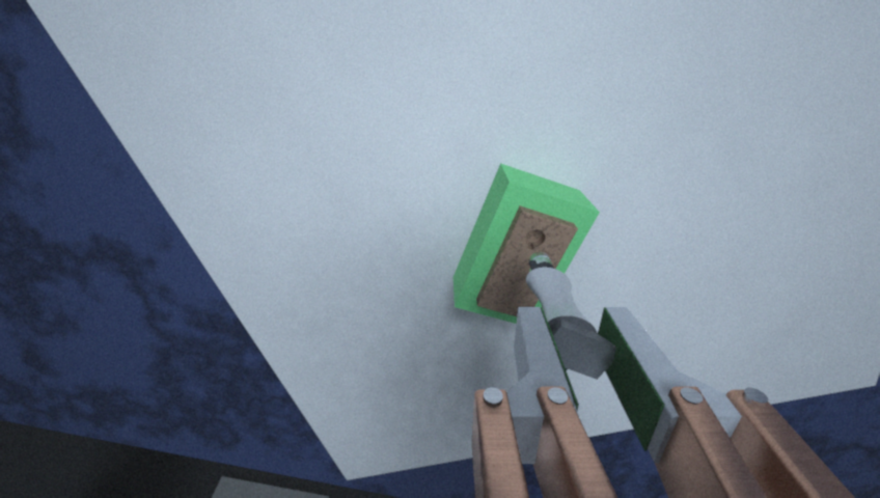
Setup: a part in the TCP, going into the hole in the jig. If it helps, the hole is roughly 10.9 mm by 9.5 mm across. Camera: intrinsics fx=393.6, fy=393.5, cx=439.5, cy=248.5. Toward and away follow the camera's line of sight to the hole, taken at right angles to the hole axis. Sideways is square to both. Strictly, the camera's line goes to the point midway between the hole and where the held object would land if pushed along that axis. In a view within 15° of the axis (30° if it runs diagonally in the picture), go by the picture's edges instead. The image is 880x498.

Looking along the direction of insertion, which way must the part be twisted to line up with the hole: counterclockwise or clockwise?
counterclockwise

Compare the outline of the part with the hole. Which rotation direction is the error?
Clockwise

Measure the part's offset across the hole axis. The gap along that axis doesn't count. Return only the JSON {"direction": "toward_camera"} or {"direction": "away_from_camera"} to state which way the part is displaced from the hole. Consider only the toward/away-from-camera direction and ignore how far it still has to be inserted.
{"direction": "toward_camera"}

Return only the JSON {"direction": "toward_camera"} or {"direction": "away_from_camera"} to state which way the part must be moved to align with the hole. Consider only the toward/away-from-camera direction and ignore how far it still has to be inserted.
{"direction": "away_from_camera"}

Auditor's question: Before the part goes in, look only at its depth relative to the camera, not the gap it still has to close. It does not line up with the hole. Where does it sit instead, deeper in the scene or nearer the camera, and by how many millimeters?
Nearer the camera, 2.9 mm

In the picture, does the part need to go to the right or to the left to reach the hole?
It needs to go to the right.
